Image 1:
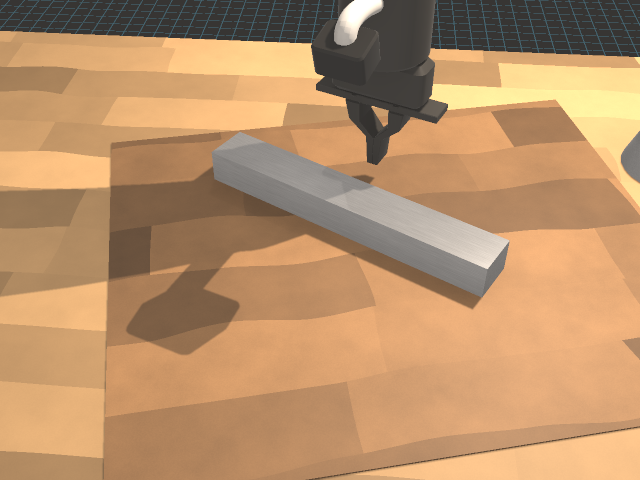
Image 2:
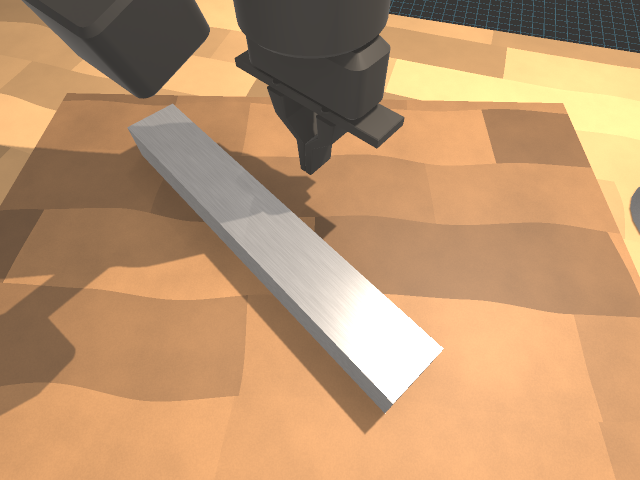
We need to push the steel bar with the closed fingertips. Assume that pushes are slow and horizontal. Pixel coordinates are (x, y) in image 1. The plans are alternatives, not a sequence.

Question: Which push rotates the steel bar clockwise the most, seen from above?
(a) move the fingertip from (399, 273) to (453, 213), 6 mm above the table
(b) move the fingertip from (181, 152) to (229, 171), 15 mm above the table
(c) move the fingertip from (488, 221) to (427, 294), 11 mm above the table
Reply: (c)
